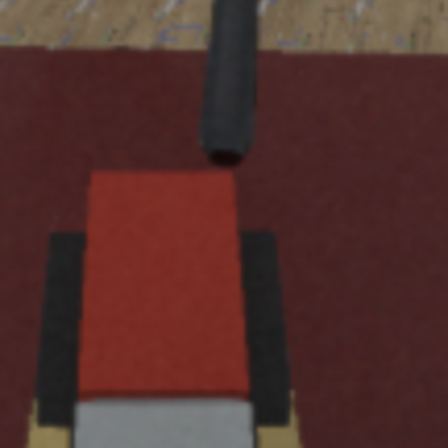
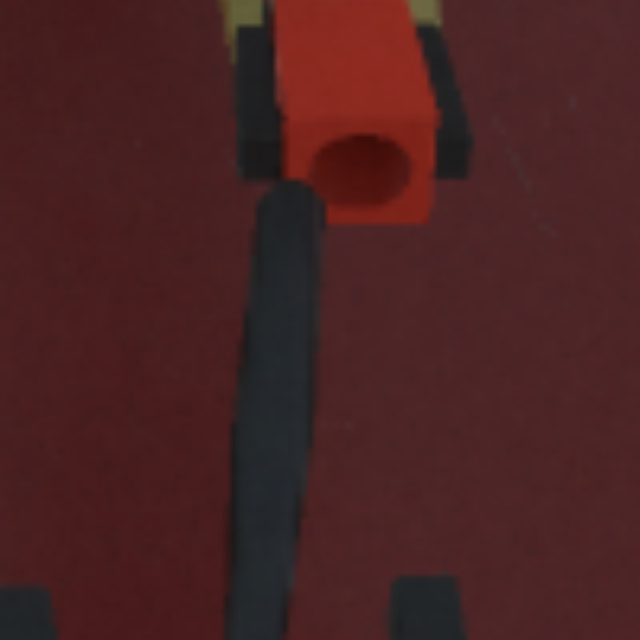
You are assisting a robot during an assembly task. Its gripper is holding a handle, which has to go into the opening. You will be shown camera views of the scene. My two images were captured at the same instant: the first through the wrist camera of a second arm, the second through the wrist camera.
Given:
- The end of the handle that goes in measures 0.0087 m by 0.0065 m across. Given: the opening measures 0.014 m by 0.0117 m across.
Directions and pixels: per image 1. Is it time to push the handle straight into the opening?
No. Swing the handle's tail end 6 degrees to the left, pivoting on its leading end. Move the handle 9.7 mm to the left and 2.4 mm away from the viewer. Then slide it straight in.
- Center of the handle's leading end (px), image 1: (225,158)
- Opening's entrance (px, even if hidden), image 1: (162,211)
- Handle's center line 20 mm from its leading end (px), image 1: (231,73)
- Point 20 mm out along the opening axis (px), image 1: (161,119)
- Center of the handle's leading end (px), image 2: (292,191)
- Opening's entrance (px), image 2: (360,172)
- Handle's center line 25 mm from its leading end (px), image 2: (282,316)
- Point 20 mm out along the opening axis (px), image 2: (375,263)
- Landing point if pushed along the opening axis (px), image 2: (288,156)
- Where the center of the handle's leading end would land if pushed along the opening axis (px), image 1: (227,198)
